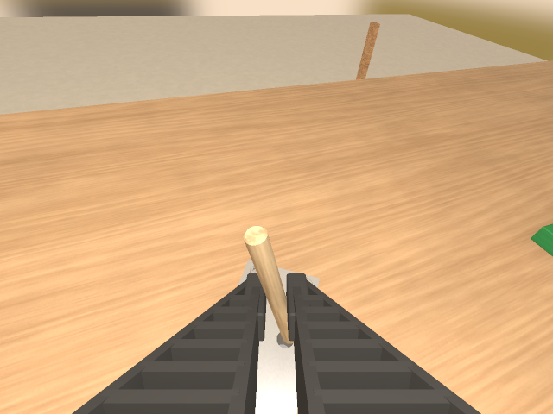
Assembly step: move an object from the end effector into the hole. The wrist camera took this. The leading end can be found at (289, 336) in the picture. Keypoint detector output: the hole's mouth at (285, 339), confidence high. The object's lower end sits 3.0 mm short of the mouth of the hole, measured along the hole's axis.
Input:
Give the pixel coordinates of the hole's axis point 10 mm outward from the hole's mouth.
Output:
(287, 328)
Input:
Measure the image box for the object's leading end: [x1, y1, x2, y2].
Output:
[283, 330, 295, 342]
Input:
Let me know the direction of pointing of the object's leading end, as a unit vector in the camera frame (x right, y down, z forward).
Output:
[0.16, 0.68, 0.72]
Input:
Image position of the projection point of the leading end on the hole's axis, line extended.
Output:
(286, 336)
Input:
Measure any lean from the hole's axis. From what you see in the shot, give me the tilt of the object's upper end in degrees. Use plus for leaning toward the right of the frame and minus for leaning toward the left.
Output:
-12°
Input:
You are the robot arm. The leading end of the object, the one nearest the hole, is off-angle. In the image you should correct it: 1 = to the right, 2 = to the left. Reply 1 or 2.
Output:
2
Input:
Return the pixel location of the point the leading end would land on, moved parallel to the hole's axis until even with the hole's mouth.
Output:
(289, 339)
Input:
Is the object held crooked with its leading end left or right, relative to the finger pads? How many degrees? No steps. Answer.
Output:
right, 9 degrees
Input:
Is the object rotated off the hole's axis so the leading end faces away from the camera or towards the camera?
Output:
away
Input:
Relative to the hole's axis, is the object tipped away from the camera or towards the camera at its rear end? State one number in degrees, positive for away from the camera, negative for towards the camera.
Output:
-6
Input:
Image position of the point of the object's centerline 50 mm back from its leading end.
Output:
(267, 269)
